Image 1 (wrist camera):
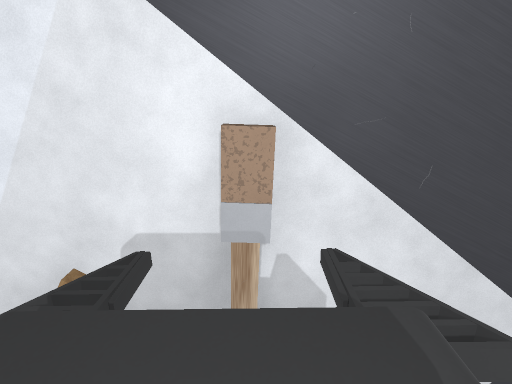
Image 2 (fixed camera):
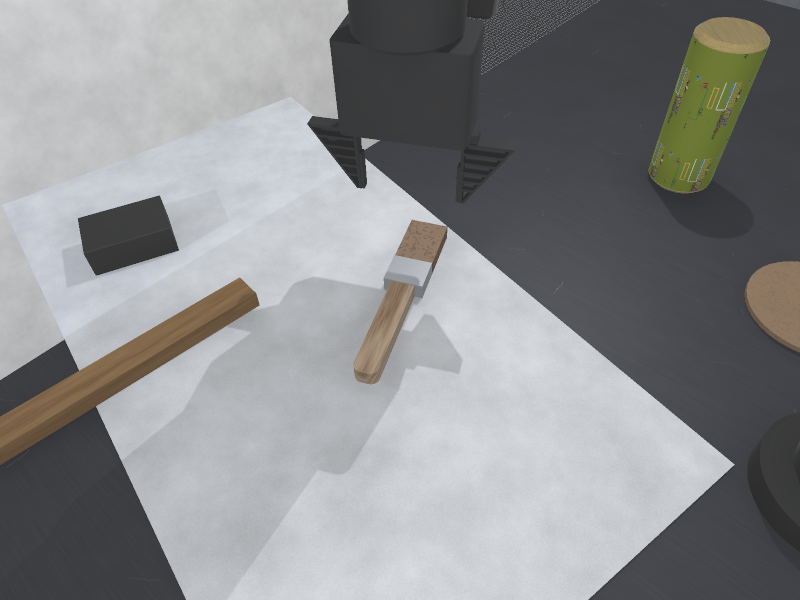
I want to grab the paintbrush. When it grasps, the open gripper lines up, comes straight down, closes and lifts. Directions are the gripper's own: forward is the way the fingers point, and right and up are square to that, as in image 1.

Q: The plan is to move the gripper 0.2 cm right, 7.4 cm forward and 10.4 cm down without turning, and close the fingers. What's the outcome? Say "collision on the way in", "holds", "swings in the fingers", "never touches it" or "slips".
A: holds

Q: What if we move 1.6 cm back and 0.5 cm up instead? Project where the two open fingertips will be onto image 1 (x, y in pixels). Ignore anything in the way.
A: (132, 271) and (331, 268)

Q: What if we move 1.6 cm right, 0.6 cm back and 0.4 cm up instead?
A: (189, 255) and (369, 252)

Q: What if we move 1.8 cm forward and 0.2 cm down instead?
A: (166, 239) and (311, 237)
